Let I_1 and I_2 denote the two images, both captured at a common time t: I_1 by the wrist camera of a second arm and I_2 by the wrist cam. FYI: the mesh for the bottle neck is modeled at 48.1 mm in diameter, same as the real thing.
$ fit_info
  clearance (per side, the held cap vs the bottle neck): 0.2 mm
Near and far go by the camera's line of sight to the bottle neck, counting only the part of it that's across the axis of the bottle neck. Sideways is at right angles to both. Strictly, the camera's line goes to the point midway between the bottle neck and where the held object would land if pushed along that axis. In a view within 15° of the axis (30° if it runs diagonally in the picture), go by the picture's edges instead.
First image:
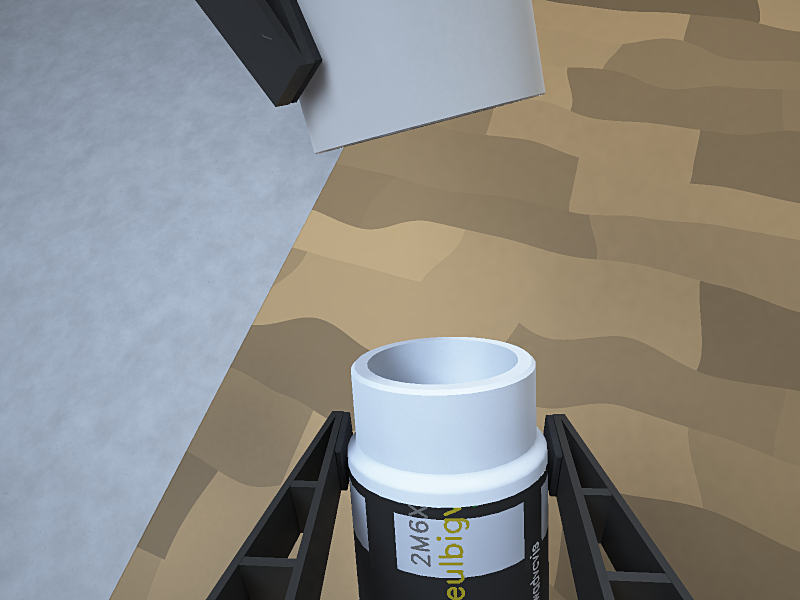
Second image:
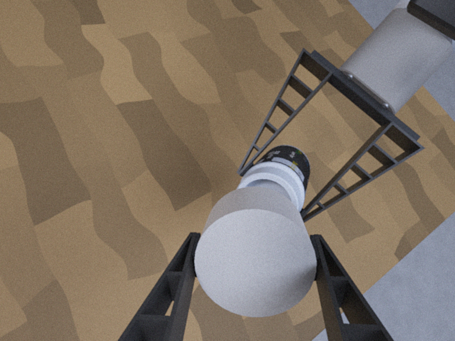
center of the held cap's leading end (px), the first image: (426, 125)
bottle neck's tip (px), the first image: (441, 358)
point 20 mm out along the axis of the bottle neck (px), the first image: (438, 284)
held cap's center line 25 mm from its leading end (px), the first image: (400, 5)
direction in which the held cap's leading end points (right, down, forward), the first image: [0.24, 0.92, 0.30]
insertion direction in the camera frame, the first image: [0.06, 0.98, 0.18]
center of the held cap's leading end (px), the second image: (254, 232)
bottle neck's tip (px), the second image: (264, 204)
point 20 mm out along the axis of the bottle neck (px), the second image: (258, 215)
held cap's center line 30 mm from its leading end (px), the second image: (254, 263)
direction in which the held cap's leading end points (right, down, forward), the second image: [0.09, -0.24, 0.97]
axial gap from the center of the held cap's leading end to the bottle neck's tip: 58.0 mm
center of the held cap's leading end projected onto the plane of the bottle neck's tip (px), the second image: (272, 197)
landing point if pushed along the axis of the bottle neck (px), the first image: (438, 368)
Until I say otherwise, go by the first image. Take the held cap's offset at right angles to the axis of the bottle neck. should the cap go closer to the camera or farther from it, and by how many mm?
farther from the camera, 8.2 mm
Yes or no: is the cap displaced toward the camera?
Yes
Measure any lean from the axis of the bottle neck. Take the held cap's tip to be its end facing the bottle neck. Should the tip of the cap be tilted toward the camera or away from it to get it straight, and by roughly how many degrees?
Toward the camera, 8°
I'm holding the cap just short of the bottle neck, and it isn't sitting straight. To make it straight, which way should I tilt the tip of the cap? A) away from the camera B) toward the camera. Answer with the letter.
B
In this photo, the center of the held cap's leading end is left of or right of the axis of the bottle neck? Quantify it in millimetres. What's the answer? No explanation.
left, 0.9 mm
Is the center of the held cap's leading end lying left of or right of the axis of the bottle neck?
left
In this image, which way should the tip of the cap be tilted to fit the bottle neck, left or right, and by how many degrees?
Left, 10 degrees
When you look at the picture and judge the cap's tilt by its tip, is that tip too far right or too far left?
The tip is too far right.
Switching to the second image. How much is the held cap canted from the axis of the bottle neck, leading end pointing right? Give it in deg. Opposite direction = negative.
-12
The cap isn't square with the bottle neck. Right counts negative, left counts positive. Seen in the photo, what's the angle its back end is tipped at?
-12°
